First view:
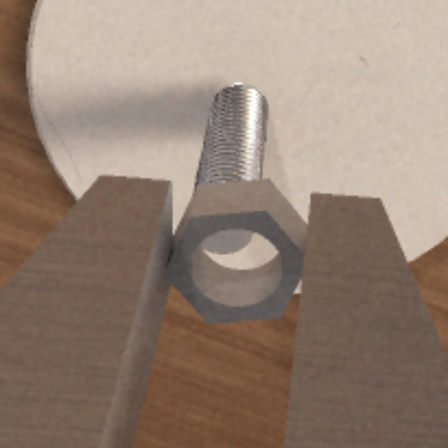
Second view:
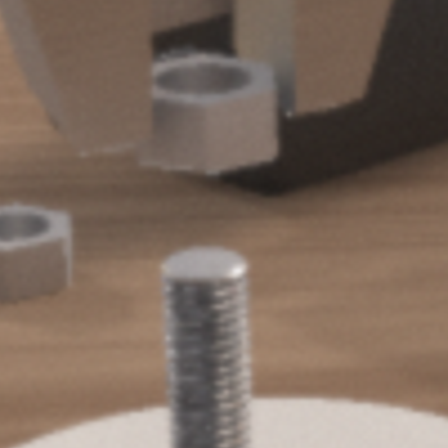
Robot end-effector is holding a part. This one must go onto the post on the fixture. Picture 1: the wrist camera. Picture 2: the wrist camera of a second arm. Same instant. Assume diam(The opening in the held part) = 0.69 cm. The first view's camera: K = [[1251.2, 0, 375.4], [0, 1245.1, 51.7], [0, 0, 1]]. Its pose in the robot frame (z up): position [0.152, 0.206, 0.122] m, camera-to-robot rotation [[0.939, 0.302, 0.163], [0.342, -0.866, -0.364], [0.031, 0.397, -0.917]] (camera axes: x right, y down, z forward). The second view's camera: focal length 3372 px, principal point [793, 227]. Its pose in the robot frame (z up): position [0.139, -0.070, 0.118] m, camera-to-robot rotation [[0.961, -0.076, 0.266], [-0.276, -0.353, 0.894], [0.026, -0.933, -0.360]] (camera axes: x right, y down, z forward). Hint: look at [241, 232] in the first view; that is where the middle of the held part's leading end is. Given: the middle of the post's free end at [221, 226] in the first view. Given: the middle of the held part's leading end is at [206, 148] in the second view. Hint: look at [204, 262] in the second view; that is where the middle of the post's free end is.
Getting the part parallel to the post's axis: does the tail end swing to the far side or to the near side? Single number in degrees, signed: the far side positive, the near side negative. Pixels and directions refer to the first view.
0

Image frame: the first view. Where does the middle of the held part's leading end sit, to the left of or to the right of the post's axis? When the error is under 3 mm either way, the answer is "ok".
ok

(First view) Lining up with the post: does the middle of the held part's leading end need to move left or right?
Left

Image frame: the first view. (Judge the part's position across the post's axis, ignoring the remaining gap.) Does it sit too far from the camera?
No.

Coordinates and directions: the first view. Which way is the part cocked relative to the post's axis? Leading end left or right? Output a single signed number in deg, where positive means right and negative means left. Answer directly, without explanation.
0
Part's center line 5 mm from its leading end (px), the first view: [236, 267]
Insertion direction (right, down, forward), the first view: [-0.03, -0.40, 0.92]
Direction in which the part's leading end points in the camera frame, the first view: [-0.03, -0.40, 0.92]
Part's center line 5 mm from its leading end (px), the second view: [203, 80]
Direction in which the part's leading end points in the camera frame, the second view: [-0.03, 0.93, 0.36]
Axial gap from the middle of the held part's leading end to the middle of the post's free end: 0.0069 m
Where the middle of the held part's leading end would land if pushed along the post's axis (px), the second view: [209, 240]
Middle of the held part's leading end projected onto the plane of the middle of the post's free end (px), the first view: [246, 189]
